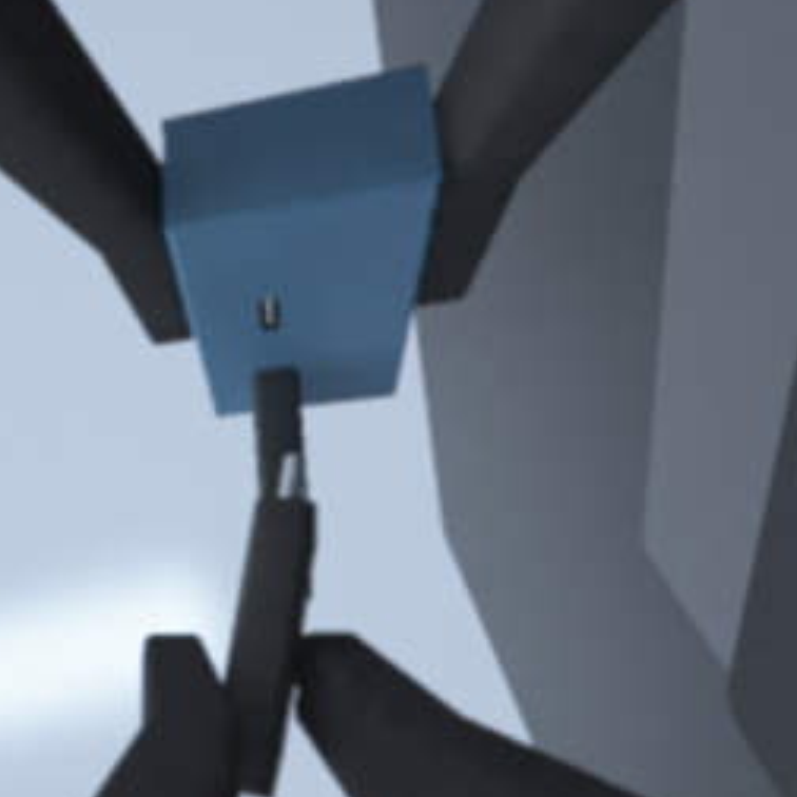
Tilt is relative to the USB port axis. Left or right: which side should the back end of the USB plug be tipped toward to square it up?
Right
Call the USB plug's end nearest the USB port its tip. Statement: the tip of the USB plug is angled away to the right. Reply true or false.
true
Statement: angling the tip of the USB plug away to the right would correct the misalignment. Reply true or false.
false
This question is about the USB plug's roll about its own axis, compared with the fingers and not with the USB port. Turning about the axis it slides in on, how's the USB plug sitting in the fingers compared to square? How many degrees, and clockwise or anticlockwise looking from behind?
15 degrees anticlockwise
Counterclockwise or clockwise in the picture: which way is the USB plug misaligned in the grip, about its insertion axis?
counterclockwise
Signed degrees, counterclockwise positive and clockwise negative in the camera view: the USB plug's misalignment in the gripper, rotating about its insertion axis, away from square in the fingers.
15°
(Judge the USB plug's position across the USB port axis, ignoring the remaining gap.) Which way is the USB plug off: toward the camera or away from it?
Toward the camera, 3.7 mm.
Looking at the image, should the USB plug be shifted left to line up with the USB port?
Yes
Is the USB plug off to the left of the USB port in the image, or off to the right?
It's off to the right.
